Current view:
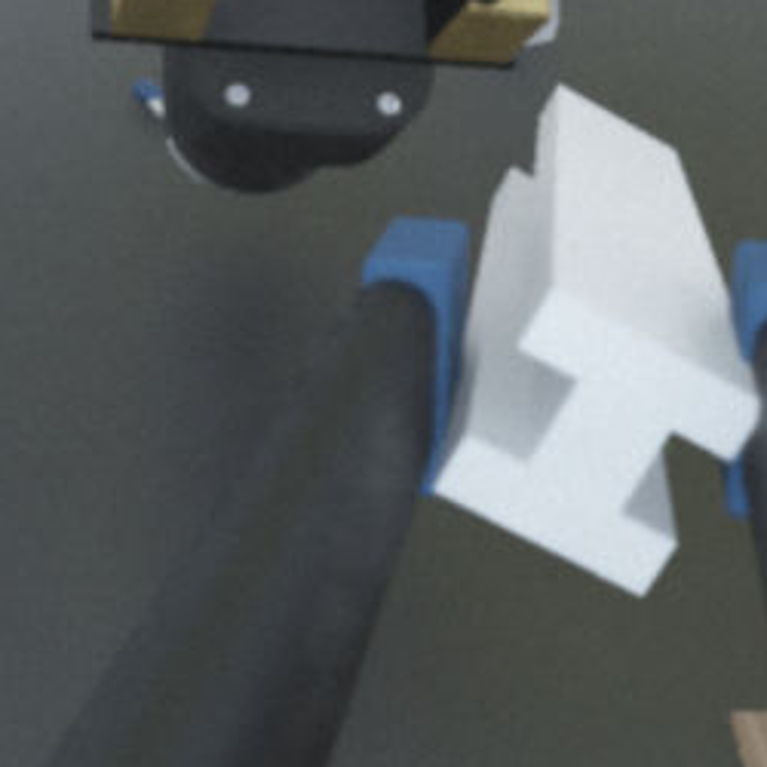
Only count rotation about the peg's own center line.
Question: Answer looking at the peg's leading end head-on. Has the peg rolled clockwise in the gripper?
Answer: no
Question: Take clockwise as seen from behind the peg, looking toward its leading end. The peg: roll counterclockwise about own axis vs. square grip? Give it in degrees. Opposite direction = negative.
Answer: -26.4
